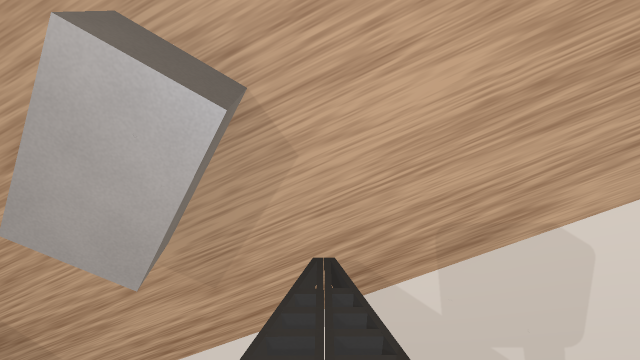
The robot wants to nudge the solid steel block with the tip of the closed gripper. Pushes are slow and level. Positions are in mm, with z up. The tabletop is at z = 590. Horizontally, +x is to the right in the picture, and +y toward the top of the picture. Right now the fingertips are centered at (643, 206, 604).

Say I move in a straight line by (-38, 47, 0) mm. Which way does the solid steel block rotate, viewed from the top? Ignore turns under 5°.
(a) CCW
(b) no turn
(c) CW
a

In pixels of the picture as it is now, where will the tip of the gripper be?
(167, 117)
